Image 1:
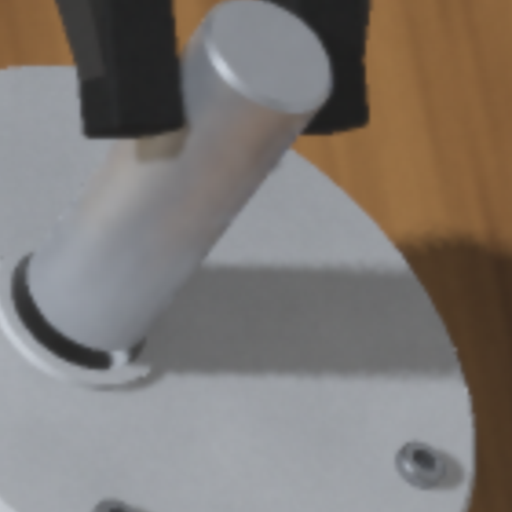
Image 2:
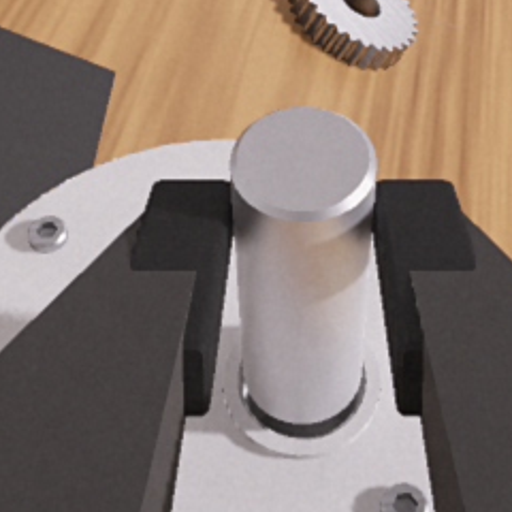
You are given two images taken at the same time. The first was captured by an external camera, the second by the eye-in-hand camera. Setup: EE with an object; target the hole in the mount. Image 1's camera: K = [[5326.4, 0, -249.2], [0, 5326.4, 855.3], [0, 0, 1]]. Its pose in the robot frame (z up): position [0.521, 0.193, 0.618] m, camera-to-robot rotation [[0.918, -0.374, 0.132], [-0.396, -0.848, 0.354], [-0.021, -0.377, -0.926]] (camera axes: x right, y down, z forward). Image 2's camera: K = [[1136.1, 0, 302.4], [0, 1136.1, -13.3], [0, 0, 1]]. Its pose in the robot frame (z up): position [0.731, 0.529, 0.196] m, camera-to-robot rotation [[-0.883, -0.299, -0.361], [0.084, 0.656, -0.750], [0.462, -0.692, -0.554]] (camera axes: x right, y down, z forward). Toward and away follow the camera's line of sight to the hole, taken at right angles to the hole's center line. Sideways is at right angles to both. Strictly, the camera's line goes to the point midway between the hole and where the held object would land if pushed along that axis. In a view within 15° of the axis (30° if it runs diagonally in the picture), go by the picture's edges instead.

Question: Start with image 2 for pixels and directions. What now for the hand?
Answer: It's lined up and straight, so push it straight in.
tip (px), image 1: [86, 299]
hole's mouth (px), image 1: [78, 308]
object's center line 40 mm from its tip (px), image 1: [250, 78]
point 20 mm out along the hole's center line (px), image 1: [158, 202]
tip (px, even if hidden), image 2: [302, 369]
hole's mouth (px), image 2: [301, 378]
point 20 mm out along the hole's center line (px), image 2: [302, 295]
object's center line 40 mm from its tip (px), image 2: [303, 184]
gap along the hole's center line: 2.0 mm
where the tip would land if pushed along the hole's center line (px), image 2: [302, 377]
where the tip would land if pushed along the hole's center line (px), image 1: [78, 309]
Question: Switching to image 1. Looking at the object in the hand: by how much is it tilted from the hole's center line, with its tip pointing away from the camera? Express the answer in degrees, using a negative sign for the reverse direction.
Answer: 0
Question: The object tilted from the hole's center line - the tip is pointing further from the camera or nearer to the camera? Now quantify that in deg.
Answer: 0°
